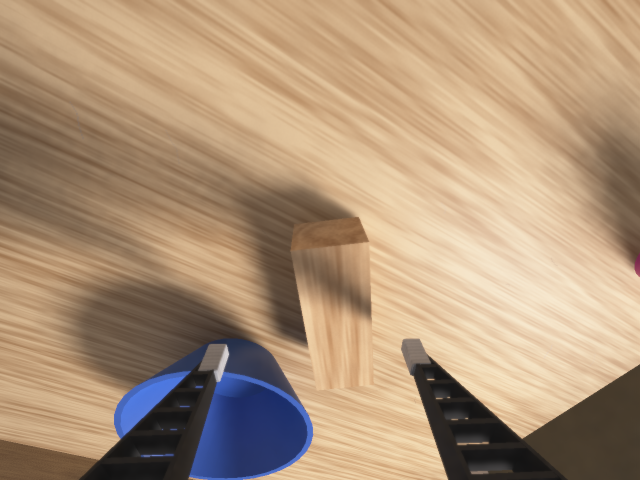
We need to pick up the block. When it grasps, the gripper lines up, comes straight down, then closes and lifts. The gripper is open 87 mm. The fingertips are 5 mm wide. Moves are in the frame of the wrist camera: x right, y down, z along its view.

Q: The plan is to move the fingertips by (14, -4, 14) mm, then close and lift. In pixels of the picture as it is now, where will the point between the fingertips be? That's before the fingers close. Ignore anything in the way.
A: (340, 328)

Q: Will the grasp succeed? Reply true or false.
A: true

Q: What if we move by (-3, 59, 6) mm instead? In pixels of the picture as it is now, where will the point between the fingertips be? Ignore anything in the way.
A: (310, 453)

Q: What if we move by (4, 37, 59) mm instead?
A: (322, 365)

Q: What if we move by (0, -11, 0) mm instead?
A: (315, 324)
